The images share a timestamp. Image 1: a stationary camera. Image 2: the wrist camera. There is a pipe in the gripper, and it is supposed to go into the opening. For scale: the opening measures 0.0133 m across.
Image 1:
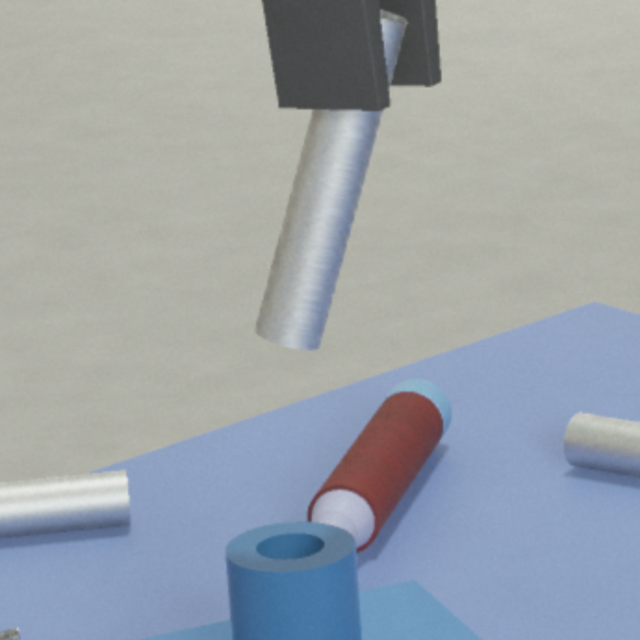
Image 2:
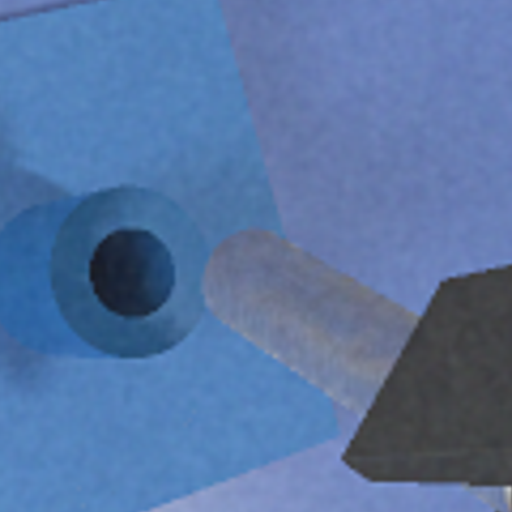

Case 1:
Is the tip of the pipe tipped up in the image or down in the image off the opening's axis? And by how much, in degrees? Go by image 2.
Up, 19 degrees
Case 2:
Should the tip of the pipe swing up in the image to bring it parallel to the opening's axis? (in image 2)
No
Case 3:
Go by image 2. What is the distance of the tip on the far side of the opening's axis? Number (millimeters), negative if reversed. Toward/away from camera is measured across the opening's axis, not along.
-2
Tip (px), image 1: (287, 338)
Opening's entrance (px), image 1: (290, 546)
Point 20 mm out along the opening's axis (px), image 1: (283, 449)
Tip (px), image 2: (249, 278)
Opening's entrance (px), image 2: (132, 272)
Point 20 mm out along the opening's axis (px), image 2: (187, 267)
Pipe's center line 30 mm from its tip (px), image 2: (375, 357)
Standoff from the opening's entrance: 43 mm
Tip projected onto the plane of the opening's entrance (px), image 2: (123, 287)
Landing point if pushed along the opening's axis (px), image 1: (302, 548)
